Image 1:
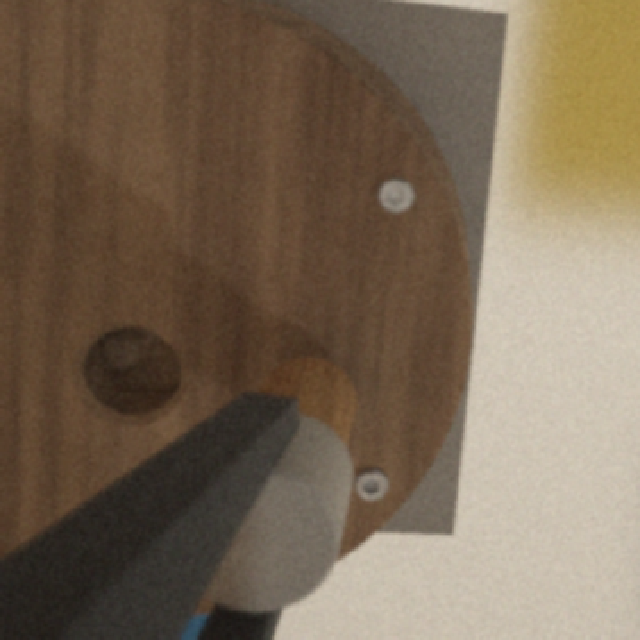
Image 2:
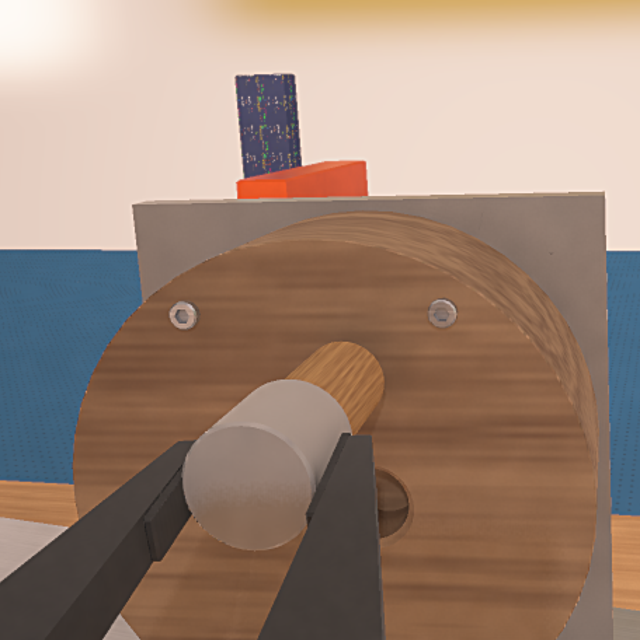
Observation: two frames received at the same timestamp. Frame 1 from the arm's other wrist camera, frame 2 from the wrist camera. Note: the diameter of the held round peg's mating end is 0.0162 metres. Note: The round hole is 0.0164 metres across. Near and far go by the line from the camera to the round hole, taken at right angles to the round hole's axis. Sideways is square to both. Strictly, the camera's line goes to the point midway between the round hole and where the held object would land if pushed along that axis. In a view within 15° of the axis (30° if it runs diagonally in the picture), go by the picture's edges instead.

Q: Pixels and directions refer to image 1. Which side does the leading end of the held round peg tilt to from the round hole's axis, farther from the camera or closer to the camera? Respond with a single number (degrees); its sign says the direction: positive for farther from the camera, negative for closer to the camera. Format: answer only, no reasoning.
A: 0
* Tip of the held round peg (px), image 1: (308, 402)
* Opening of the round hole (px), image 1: (129, 374)
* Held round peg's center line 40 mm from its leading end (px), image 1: (262, 528)
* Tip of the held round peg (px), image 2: (344, 380)
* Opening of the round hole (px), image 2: (369, 507)
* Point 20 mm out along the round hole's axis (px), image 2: (338, 561)
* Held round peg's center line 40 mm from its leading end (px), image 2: (257, 476)
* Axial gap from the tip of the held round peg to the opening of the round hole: 8.4 mm
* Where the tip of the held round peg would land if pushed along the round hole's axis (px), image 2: (357, 366)
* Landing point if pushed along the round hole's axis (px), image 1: (314, 383)
